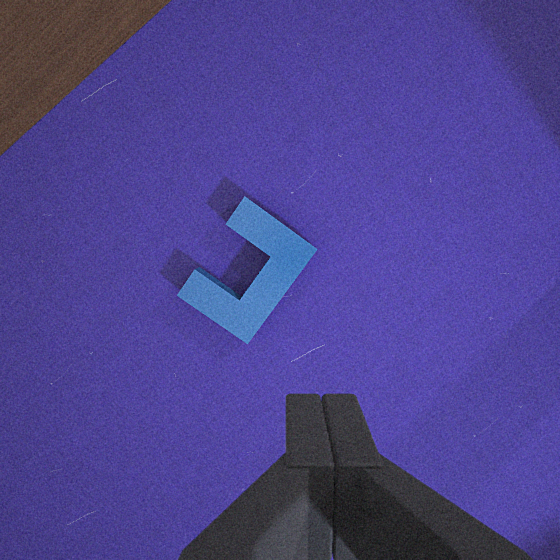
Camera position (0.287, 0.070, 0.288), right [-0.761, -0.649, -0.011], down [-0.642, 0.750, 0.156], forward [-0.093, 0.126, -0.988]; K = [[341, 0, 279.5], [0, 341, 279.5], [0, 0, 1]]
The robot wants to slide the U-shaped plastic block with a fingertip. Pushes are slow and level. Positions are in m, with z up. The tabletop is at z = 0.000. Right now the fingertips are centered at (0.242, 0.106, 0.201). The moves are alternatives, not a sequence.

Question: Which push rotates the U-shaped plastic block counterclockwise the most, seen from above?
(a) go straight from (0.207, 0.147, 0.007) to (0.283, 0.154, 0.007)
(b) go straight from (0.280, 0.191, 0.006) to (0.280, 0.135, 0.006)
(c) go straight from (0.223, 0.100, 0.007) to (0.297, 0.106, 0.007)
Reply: (c)

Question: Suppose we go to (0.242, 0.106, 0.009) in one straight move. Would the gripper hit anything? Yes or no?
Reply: Yes

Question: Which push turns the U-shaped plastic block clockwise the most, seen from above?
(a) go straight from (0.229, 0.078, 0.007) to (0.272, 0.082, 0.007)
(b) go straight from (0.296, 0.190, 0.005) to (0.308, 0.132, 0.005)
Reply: (b)
